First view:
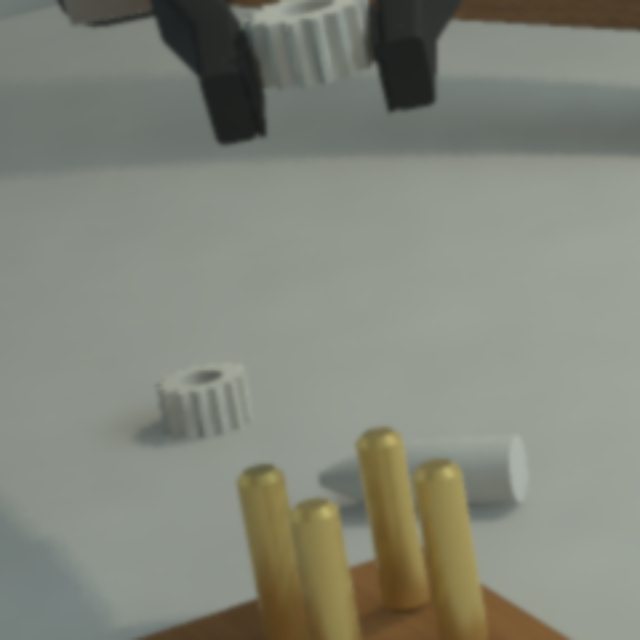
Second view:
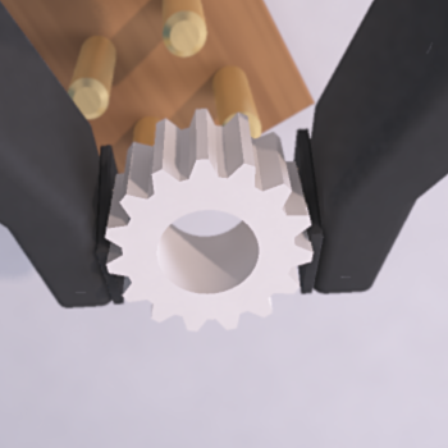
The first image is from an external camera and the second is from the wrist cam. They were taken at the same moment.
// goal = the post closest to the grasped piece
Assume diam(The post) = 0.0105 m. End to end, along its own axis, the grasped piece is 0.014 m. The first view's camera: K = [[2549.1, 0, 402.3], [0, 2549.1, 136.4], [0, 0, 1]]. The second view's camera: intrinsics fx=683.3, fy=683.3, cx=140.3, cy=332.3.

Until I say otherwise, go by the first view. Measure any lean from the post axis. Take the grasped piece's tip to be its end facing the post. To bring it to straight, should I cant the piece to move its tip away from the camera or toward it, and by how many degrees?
Tip toward the camera, 3°
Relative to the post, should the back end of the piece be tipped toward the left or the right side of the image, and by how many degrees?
Toward the right side, 3 degrees
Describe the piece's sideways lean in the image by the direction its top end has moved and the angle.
Left, 3°
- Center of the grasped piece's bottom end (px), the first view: (318, 70)
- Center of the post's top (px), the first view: (377, 432)
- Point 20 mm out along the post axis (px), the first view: (362, 346)
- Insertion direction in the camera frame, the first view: [0.16, 0.96, 0.22]
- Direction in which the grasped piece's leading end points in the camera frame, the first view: [0.20, 0.94, 0.26]
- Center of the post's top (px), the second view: (184, 36)
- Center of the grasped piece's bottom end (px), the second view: (206, 197)
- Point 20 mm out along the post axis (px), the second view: (187, 62)
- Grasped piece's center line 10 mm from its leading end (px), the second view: (207, 236)
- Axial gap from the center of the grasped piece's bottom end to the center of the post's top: 82.2 mm
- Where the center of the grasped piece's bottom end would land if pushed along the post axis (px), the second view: (187, 37)
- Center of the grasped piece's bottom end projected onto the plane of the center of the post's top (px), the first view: (380, 433)
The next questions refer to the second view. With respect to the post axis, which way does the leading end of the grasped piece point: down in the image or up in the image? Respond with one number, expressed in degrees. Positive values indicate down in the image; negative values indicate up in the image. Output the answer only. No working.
-3
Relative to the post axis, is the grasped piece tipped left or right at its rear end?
Left
